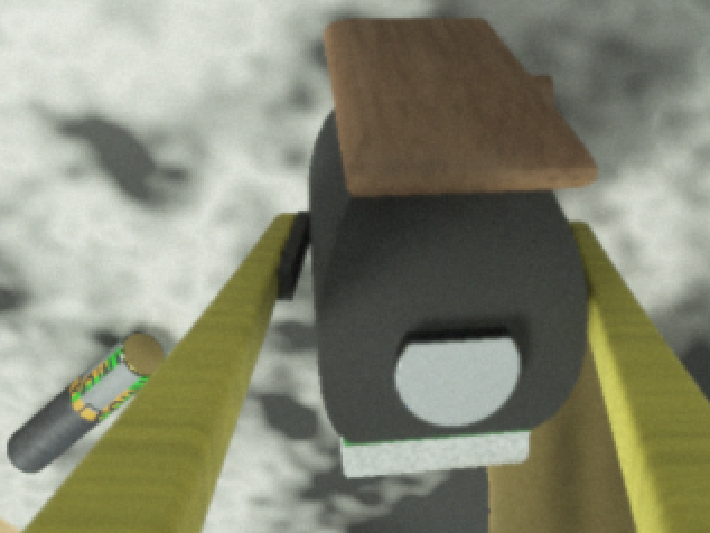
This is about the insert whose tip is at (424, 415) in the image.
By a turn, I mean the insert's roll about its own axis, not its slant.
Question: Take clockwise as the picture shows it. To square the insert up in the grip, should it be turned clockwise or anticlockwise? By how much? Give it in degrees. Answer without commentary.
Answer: 9.1 degrees clockwise
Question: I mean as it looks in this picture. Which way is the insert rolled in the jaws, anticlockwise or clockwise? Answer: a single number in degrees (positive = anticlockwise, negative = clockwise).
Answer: 9.1
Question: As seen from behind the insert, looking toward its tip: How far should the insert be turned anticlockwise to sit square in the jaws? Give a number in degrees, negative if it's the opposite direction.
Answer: -9.1
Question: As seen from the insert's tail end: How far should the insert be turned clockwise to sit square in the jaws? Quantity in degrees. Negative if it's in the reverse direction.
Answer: 9.1
